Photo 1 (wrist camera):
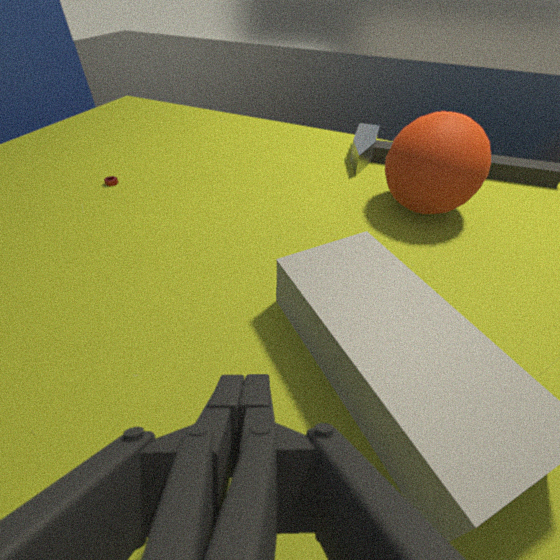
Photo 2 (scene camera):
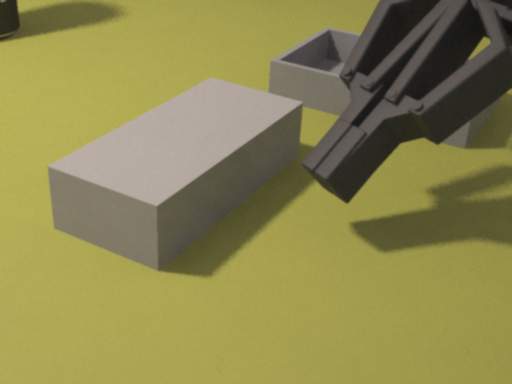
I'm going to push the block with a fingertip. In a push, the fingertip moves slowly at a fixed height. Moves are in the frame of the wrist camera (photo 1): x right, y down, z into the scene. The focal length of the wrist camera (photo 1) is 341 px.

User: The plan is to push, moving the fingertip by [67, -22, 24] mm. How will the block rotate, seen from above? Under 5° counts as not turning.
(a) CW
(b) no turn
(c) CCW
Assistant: b

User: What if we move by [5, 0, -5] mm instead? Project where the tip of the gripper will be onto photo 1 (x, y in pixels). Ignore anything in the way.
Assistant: [256, 409]

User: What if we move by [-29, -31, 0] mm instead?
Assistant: [168, 320]

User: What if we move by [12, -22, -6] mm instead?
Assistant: [276, 349]

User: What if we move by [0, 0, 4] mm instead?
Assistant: [246, 400]

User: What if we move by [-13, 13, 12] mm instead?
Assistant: [217, 423]
